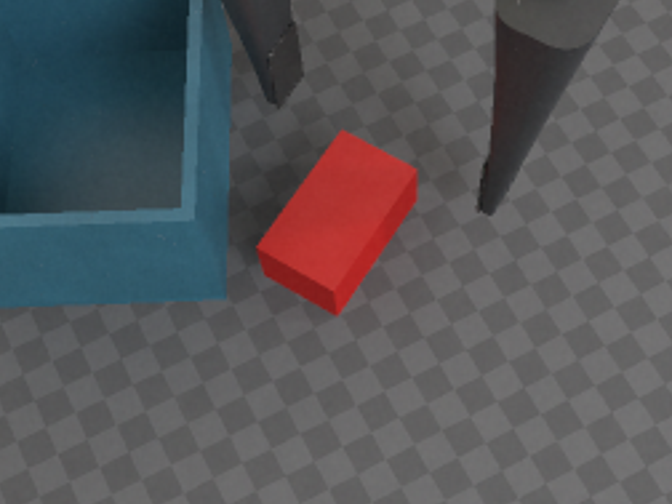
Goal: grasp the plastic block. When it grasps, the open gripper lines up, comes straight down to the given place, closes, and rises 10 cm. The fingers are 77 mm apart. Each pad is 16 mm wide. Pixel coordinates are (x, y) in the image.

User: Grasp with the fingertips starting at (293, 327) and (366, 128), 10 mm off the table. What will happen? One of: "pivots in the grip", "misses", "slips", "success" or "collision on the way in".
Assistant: success
